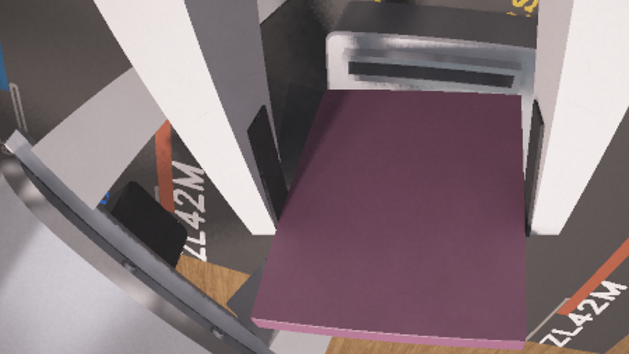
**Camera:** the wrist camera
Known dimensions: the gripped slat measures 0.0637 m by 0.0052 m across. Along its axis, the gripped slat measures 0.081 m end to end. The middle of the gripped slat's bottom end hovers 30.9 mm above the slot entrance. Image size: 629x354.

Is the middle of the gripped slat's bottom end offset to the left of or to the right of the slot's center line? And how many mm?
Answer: 2.3 mm left
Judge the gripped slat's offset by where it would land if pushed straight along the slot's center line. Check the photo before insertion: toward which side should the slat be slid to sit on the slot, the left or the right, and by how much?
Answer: The right, 2.3 mm
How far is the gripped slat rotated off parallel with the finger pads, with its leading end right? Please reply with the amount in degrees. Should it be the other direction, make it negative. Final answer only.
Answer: 4
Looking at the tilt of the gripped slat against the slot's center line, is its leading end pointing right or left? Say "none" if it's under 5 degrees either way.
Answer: none
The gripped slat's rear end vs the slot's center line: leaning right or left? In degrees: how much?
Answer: 2 degrees left
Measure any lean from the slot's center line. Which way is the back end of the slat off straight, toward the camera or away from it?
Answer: Away from the camera, by 9°.
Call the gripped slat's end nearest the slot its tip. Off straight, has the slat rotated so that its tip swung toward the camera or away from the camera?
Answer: Toward the camera
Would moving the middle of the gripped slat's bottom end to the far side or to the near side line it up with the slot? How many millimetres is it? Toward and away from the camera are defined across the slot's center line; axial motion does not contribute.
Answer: 8.6 mm to the far side
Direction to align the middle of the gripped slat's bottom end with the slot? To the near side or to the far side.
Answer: far side
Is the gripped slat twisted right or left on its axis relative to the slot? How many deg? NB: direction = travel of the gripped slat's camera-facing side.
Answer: 6 degrees left
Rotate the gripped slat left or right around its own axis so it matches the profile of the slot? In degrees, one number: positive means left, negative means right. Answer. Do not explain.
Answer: -6
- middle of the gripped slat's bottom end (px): (421,96)
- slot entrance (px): (430,74)
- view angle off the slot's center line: 29 degrees
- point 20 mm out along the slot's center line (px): (427,101)
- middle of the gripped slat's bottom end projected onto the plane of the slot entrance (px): (427,53)
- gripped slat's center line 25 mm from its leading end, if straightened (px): (415,142)
